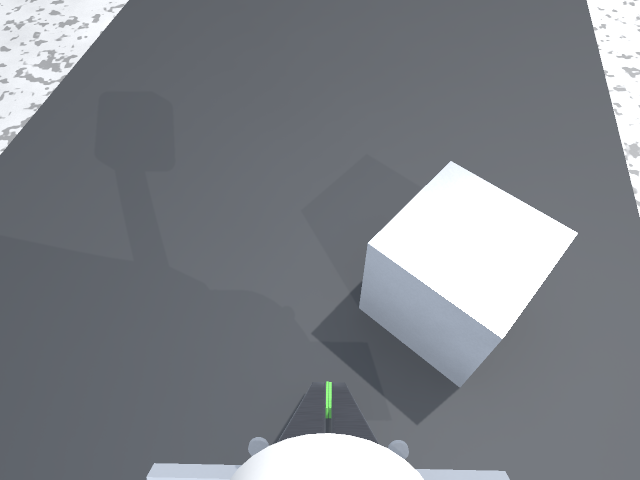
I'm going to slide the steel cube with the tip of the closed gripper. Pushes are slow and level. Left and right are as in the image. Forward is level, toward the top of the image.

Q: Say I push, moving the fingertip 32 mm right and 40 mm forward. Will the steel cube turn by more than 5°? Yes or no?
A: Yes
